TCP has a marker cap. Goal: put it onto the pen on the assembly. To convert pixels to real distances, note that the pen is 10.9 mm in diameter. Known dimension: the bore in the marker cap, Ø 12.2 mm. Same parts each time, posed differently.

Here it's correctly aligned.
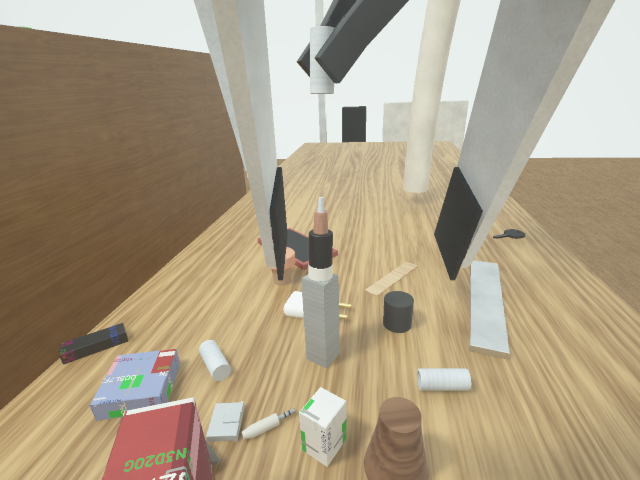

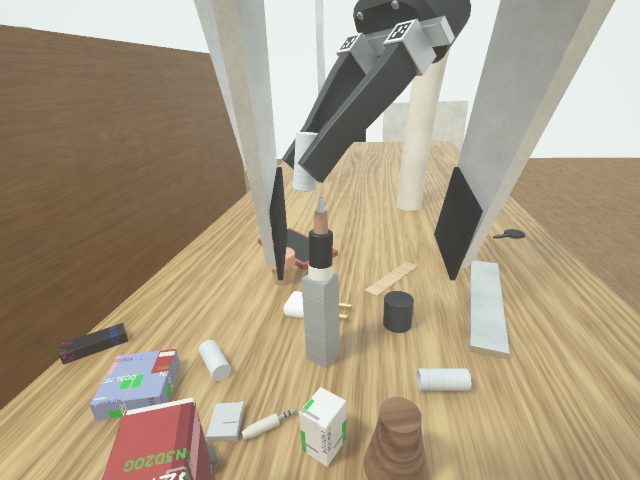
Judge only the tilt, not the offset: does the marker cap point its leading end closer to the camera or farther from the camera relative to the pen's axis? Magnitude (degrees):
1° farther
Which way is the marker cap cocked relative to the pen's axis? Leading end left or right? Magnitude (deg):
4° left
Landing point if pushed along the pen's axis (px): (304, 200)

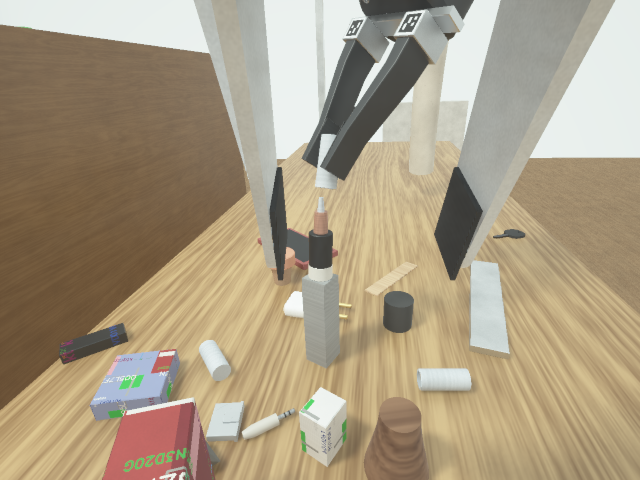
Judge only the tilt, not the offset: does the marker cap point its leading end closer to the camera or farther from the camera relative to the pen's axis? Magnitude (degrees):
13° closer
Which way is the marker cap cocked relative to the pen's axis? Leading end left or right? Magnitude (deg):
7° left
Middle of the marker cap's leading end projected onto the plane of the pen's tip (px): (325, 196)

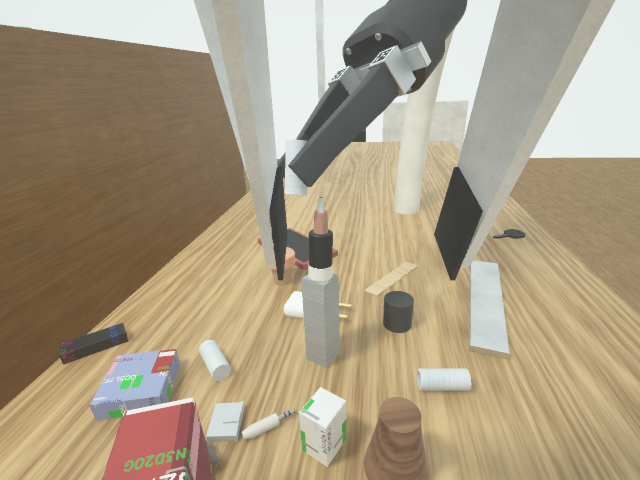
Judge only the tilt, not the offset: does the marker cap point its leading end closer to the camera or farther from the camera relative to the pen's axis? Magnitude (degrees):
13° closer
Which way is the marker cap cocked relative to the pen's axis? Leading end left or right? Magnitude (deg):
2° left
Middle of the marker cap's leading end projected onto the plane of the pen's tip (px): (295, 198)

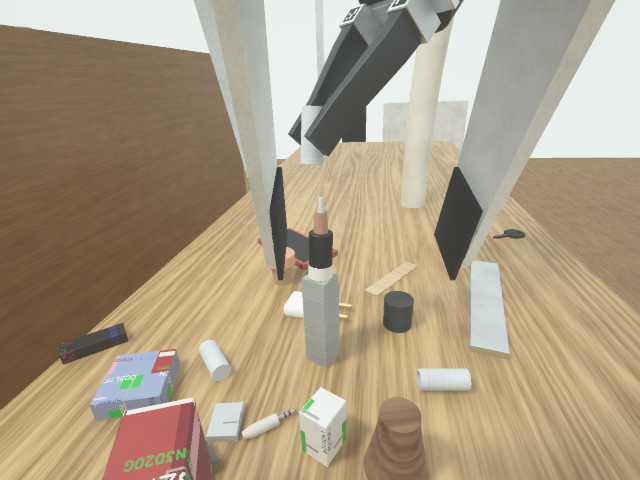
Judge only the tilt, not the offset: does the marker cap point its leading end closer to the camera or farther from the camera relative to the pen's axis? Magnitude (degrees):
3° closer
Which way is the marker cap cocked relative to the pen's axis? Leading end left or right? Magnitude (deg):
2° left
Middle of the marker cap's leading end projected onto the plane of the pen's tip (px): (311, 198)

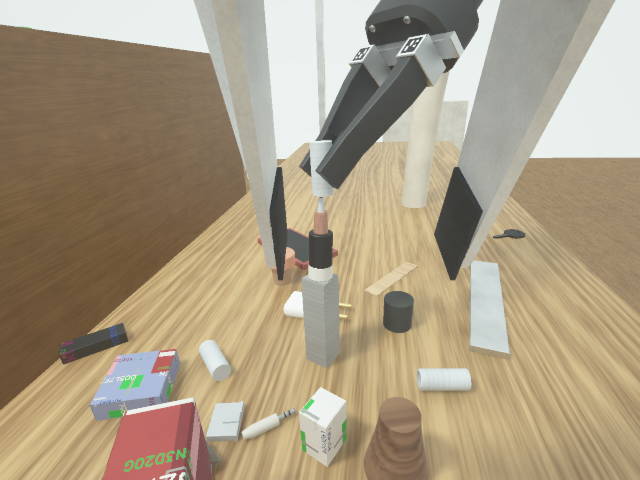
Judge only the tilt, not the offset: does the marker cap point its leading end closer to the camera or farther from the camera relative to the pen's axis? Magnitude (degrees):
1° closer
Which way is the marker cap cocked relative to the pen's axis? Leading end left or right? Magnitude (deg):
3° right
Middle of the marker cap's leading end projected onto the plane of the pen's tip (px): (323, 196)

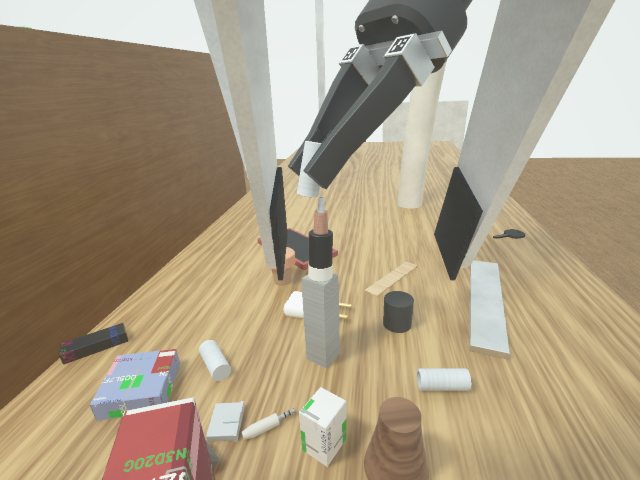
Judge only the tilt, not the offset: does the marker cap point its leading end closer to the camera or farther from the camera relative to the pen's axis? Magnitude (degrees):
3° closer
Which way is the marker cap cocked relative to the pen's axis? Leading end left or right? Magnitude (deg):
10° left
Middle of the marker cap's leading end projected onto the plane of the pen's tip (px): (307, 197)

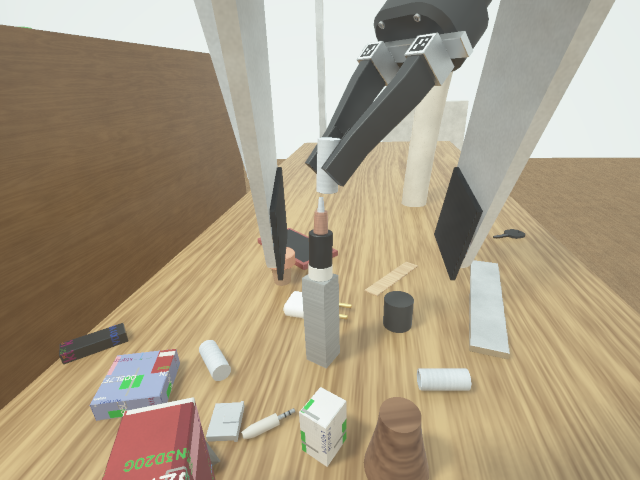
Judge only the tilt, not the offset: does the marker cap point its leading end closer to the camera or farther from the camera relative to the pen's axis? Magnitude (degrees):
1° farther
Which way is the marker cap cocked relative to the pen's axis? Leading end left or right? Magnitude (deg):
1° left
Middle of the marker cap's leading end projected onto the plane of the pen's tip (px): (327, 196)
